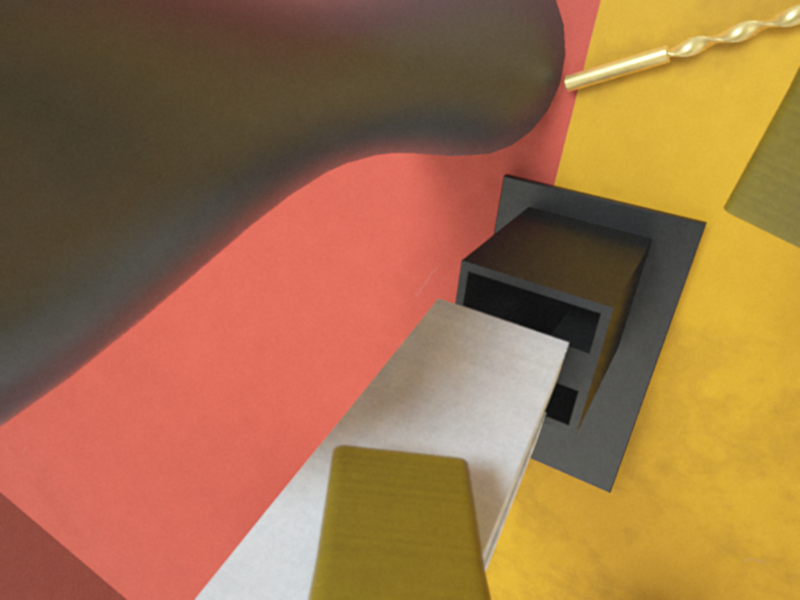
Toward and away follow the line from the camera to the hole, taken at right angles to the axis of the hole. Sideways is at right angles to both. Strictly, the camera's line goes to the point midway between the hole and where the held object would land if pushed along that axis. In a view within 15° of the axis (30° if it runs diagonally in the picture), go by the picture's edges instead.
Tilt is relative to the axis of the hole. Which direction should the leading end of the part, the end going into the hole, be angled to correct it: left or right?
right
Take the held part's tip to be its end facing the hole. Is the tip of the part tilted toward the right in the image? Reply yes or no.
no
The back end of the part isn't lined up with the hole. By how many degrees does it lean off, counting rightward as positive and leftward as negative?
+6°
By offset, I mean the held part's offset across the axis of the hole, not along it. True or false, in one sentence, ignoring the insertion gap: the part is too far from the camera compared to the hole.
True, it is too far from the camera.
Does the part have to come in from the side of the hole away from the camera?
Yes
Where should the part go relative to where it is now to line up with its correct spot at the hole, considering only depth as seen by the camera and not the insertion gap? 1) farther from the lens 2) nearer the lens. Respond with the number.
2
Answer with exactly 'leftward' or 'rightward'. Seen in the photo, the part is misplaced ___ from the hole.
leftward
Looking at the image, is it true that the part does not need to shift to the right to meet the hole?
No
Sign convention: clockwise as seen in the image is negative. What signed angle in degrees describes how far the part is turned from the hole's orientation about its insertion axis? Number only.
-3
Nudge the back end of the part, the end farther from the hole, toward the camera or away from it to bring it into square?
Toward the camera
